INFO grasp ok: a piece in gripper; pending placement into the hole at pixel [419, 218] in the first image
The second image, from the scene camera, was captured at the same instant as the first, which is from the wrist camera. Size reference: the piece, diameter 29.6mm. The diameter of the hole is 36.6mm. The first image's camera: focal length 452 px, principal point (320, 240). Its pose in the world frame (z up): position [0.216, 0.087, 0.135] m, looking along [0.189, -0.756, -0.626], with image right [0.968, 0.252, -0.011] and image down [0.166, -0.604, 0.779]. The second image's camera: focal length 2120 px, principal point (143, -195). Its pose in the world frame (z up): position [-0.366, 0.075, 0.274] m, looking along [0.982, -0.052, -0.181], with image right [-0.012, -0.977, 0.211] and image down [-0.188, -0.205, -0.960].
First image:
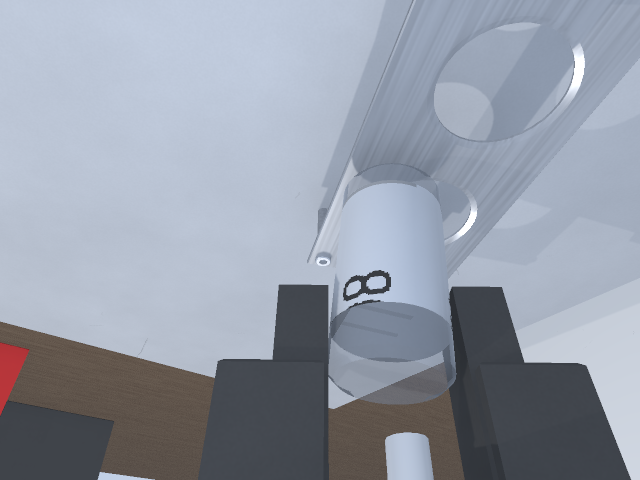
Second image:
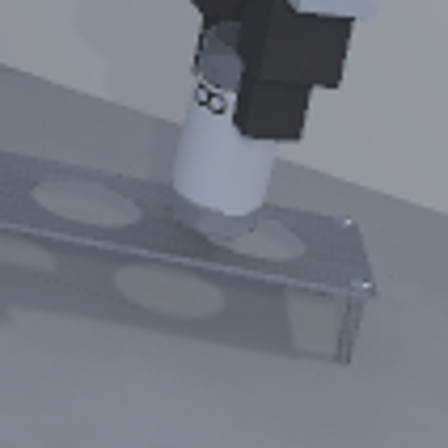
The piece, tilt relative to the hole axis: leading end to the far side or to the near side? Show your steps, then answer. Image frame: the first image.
Leading end at (390, 195)
50 mm back along its center line: (389, 338)
If it were straight, that would be at (408, 341)
The difference has a component of 4.4 px to the near side
At about 1.86 px/mm, that's 4.4 / 1.86 = 2.4 mm
Its tail end leans asin(2.4 / 50) = 3° that way, so its leading end points to the far side
So: Far side

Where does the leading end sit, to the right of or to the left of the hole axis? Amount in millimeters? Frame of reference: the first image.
Left, 8.2 mm

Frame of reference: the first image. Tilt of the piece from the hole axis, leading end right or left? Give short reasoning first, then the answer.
Leading end at (390, 195)
50 mm back along its center line: (389, 338)
If it were straight, that would be at (408, 341)
The difference has a component of 17.9 px left
At about 4.13 px/mm, that's 17.9 / 4.13 = 4.3 mm
Its tail end leans asin(4.3 / 50) = 5° that way, so its leading end points right
So: Right

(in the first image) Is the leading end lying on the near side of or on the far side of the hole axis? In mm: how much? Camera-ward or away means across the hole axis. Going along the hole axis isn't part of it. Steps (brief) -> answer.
The first image: leading end at (390, 195), hole at (419, 218)
The second image: leading end at (209, 217), hole at (252, 231)
Let g be the gap along the axis, d the offset away from the first image's camera, and s the offset to the right in the first image
s ≈ -8.2 mm
In the first image it looks -8.6 mm out along the axis: 0.76 g + 0.65 d + 0.02 s = -8.6
In the second image it looks -13.9 mm across the axis (right is positive): 0.8 d - 0.6 s = -13.9
Solving: g = 9.0 mm, d = -23.5 mm
So: Near side, 23.5 mm
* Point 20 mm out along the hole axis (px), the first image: (426, 263)
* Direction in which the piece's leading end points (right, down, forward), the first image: [0.11, -0.76, 0.64]
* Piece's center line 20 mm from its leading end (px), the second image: (224, 160)
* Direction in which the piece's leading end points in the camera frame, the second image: [-0.21, 0.94, 0.28]
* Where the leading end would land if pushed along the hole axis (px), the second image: (203, 244)
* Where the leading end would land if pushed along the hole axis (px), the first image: (388, 175)

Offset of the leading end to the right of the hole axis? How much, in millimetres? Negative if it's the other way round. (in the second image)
-14.1

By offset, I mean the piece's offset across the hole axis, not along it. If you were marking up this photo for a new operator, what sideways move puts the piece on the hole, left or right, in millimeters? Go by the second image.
Right, 14.1 mm
